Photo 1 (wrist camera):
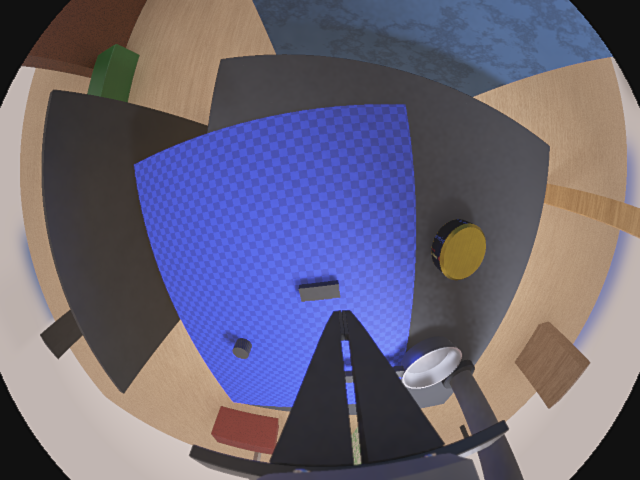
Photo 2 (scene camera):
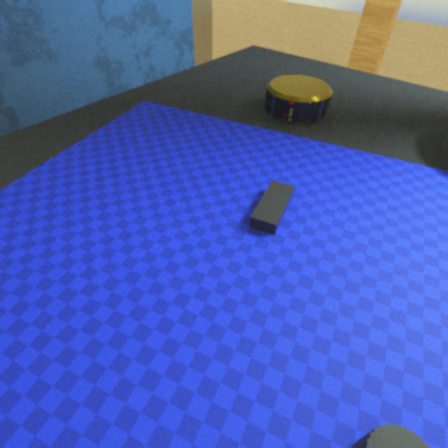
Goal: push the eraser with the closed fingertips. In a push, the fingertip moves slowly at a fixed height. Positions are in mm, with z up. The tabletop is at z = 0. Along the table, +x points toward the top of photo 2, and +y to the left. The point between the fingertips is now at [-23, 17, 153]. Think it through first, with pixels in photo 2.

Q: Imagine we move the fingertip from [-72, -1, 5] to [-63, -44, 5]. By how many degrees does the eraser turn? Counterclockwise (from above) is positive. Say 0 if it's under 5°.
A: Center of mass: [273, 206]
Path: [233, 203] to [280, 197]
Looking along the push, its line passes 11 mm left of the center of mass.
Pushing on the left turns it clockwise.
Answer: -22
